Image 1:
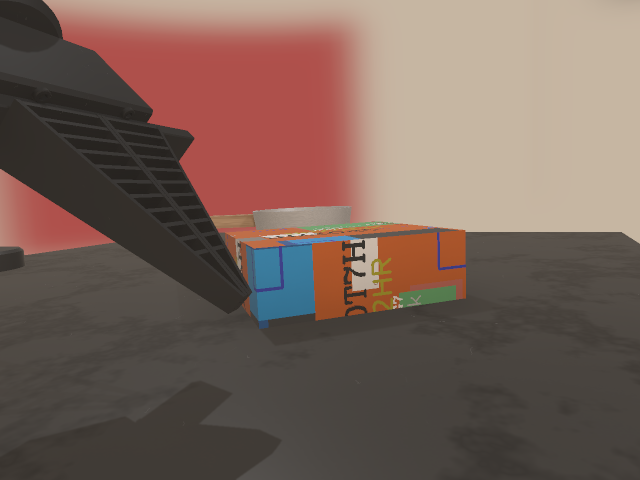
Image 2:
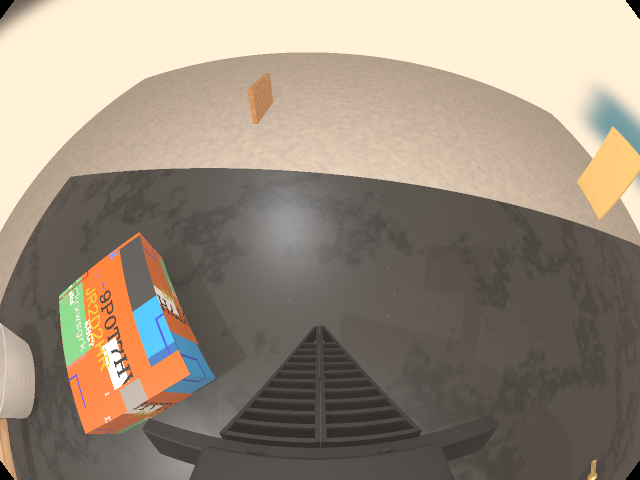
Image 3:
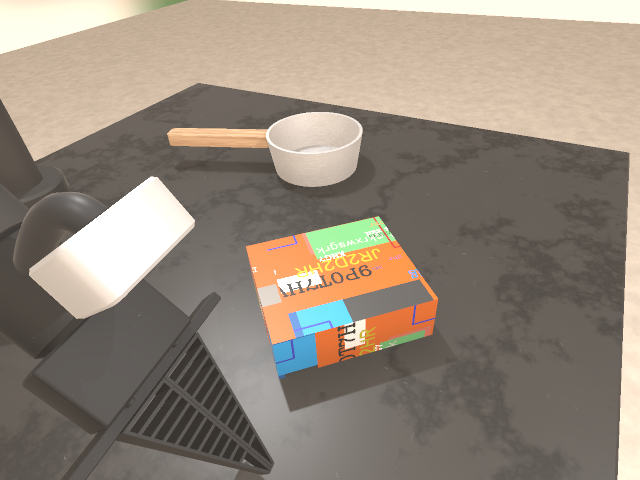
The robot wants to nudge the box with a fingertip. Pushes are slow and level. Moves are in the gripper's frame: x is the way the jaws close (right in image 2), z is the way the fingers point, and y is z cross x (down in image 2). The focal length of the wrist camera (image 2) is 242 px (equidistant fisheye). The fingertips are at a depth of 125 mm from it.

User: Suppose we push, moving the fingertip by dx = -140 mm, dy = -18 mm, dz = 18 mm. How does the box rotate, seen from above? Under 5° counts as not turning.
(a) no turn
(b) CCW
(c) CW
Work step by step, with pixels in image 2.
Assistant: The push goes from (319, 332) to (129, 281).
In image 2, it goes mostly left.
The center of mass is at (119, 336). Projected to the push's height, it's at (109, 331).
The push's line passes above the center of mass.
Pushing left, above the center of mass, turns it counterclockwise.
Answer: b

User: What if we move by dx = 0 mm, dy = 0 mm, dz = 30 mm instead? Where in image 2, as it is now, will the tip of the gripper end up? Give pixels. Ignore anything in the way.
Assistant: (319, 307)

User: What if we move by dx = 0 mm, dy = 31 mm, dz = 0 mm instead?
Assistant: (319, 374)

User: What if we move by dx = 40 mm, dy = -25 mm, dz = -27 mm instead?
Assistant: (414, 309)

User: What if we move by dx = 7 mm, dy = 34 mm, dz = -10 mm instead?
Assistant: (331, 387)

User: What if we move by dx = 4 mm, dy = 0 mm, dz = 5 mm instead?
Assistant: (325, 327)

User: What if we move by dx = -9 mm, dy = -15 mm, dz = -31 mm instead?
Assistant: (297, 341)

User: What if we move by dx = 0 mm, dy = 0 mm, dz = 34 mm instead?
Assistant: (319, 305)
